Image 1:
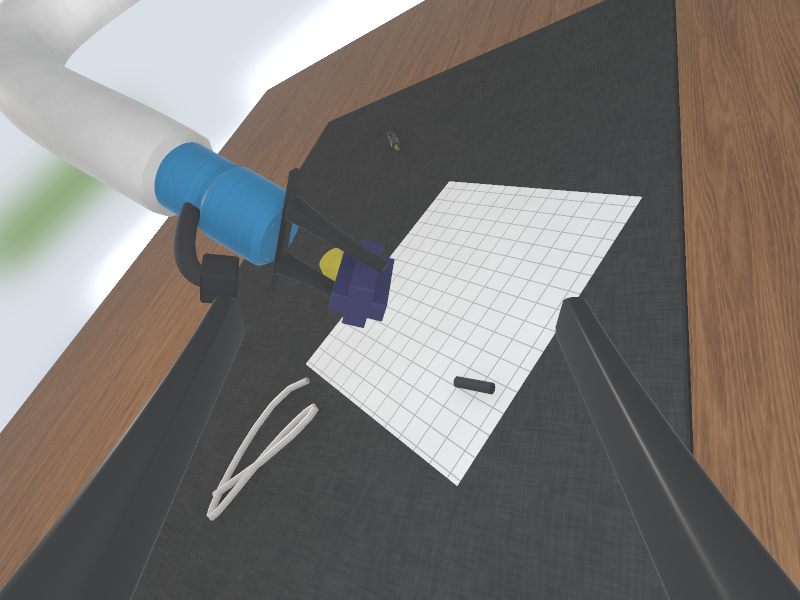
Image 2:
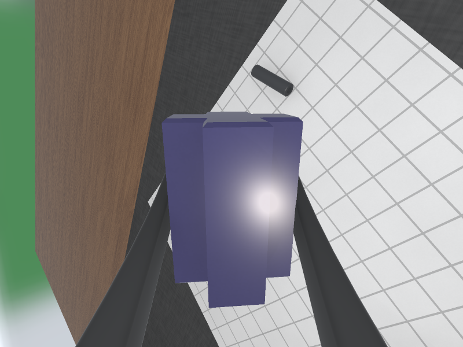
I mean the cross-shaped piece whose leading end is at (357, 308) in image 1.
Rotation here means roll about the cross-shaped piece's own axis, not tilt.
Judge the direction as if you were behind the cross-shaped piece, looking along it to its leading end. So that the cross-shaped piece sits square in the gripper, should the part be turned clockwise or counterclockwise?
counterclockwise
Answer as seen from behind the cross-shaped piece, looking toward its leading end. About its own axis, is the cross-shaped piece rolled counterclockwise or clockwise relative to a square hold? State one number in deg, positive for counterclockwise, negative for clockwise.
-5
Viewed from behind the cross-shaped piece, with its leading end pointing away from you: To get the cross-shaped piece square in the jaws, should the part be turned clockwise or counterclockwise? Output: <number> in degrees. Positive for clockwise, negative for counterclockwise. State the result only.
-5
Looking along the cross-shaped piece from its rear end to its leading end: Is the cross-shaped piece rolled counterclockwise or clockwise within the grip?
clockwise
